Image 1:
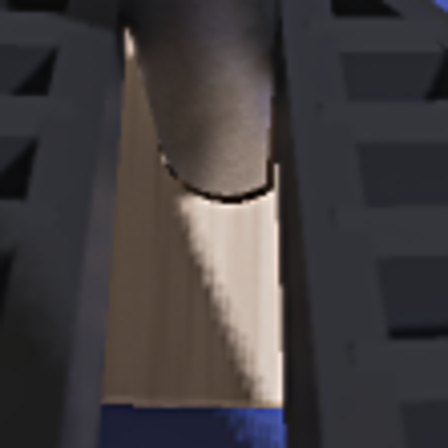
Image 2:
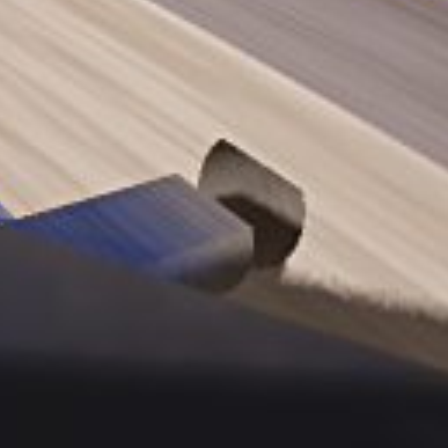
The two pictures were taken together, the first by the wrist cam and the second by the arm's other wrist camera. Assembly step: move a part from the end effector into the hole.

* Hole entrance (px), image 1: [229, 134]
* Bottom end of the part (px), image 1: [227, 131]
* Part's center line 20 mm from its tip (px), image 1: [222, 69]
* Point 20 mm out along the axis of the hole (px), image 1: [236, 81]
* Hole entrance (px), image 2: [249, 201]
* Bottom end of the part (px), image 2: [207, 230]
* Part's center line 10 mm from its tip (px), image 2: [130, 256]
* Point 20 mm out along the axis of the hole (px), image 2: [105, 244]
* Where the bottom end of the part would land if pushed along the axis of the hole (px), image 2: [259, 213]
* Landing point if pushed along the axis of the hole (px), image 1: [224, 149]
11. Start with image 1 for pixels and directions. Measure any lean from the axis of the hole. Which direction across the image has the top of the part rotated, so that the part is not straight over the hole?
Left
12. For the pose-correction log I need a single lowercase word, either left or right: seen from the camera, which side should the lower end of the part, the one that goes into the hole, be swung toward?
left
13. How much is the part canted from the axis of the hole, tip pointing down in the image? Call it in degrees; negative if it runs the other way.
1
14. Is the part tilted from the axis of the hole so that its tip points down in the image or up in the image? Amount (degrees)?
1° down
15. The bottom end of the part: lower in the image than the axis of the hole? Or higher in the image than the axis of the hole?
Lower
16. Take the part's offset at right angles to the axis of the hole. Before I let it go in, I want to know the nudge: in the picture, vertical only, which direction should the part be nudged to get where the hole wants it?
Up
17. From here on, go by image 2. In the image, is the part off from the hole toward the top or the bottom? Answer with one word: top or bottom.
bottom
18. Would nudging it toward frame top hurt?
No
